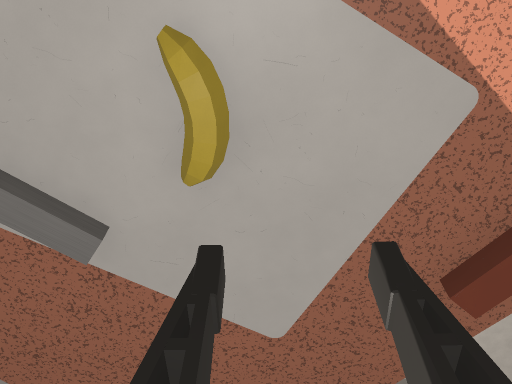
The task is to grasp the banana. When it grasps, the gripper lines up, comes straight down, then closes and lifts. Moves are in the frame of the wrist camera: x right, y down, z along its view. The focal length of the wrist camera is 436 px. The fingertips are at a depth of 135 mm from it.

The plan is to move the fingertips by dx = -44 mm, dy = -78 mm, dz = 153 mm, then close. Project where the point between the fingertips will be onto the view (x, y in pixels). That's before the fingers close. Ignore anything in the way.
[208, 106]

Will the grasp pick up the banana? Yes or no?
Yes

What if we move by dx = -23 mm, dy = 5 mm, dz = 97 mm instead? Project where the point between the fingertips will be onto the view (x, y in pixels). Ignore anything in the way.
[235, 241]

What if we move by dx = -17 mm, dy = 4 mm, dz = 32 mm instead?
[243, 259]
